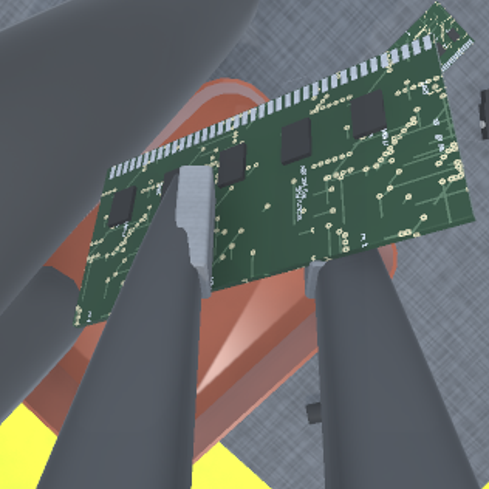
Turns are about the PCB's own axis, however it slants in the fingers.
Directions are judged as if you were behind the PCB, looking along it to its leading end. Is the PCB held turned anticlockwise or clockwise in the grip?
anticlockwise

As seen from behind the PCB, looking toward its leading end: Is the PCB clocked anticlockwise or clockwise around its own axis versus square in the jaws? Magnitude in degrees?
anticlockwise, 30.9°

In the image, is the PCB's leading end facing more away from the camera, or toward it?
away

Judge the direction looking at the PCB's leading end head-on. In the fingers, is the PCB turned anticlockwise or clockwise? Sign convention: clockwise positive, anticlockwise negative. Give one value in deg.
30.9
